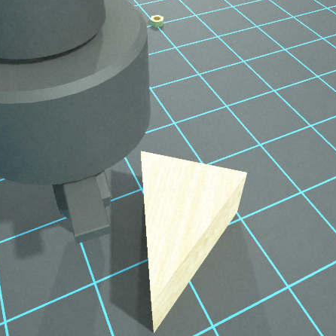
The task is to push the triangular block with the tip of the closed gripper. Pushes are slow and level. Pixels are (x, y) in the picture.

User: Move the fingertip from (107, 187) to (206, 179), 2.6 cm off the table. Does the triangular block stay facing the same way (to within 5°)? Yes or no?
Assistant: No
